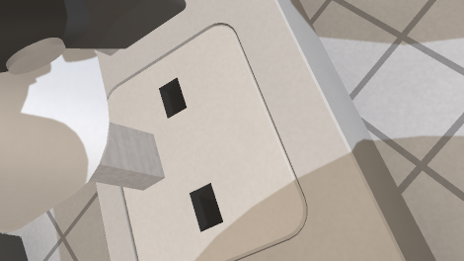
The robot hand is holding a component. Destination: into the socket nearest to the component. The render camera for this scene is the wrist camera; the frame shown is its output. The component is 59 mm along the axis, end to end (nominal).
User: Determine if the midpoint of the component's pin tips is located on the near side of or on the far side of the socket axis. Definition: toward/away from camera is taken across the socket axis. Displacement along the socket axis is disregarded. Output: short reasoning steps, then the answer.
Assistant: Leading end at [133, 93], socket at [188, 149]
Gap along the axis ≈ 25.0 mm
Pushed straight in, it lands at [220, 133]
Its miss has a component of 24.7 px to the near side
Scale that way ≈ 4.73 px/mm
Offset = 24.7 / 4.73 = 5.2 mm
Answer: Near side
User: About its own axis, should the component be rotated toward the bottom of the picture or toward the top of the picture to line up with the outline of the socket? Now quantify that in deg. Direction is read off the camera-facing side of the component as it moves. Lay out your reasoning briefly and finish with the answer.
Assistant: Across its leading end, its midline runs from [113, 18] to [156, 184]
Matched to the socket, that would run from [113, 18] to [156, 184]
So it's rolled about 0°
Answer: 0 degrees
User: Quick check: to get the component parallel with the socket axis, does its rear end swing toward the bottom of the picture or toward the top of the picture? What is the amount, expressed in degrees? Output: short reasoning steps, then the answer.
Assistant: Leading end at [133, 93]
10 mm back along its center line: [81, 75]
If it were straight, that would be at [86, 71]
The difference has a component of 5.7 px toward the bottom of the picture
At about 7.54 px/mm, that's 5.7 / 7.54 = 0.8 mm
Its rear end leans asin(0.8 / 10) = 5° that way, so its leading end points toward the top of the picture
Answer: 5 degrees up
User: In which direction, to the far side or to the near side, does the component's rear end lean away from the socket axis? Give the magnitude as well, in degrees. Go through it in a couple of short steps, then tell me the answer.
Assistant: Leading end at [133, 93]
10 mm back along its center line: [81, 75]
If it were straight, that would be at [86, 71]
The difference has a component of 3.7 px to the far side
At about 5.02 px/mm, that's 3.7 / 5.02 = 0.7 mm
Its rear end leans asin(0.7 / 10) = 4° that way, so its leading end points to the near side
Answer: 4 degrees to the far side
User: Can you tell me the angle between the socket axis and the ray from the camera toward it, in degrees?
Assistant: 35
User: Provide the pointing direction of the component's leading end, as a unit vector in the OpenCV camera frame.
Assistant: [0.72, 0.29, 0.64]
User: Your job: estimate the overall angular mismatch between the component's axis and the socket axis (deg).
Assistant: 6
